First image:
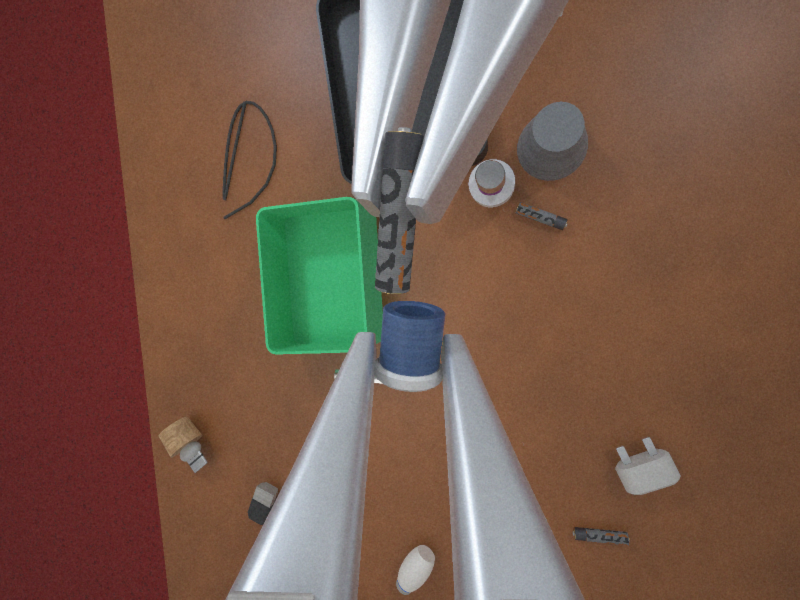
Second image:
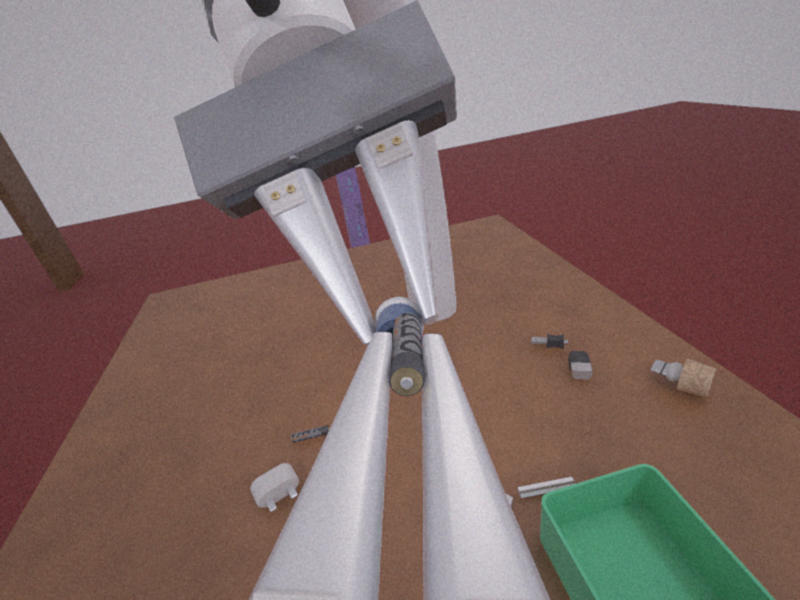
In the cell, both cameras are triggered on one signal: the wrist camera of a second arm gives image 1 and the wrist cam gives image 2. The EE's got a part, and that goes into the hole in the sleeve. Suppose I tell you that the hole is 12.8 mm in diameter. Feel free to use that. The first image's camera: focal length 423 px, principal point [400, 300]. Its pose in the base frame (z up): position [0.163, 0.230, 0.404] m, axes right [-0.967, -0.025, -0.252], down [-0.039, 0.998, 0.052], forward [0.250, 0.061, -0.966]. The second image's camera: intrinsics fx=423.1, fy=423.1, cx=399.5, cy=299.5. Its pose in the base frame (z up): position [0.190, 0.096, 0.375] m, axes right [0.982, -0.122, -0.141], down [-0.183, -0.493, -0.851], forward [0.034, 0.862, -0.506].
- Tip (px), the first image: [392, 289]
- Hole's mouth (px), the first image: [414, 309]
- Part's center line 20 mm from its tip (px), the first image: [397, 222]
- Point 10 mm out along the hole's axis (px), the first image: [417, 279]
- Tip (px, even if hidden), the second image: [407, 324]
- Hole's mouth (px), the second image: [398, 340]
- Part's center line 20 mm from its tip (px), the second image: [407, 346]
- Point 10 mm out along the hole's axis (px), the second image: [398, 351]
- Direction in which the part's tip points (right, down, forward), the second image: [0.02, -0.33, 0.94]
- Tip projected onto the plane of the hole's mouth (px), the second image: [407, 316]
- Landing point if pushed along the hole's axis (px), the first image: [390, 316]
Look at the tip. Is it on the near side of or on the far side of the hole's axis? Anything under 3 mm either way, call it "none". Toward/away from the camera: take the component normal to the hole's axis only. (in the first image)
Near side
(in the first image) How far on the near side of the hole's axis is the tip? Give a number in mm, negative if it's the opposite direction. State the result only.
+9
